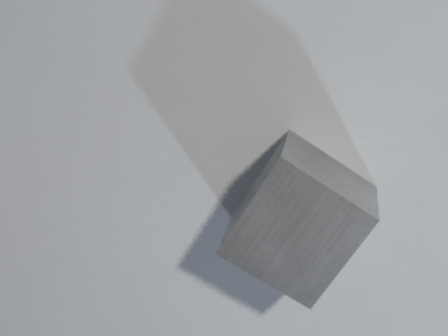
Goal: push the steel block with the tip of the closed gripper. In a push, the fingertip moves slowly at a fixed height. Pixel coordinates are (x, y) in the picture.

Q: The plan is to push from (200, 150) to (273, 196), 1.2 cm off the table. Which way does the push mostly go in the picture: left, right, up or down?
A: right

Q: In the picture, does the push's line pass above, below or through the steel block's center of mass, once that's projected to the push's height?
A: Through it

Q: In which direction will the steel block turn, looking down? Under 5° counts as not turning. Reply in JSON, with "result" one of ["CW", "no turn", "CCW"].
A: {"result": "no turn"}
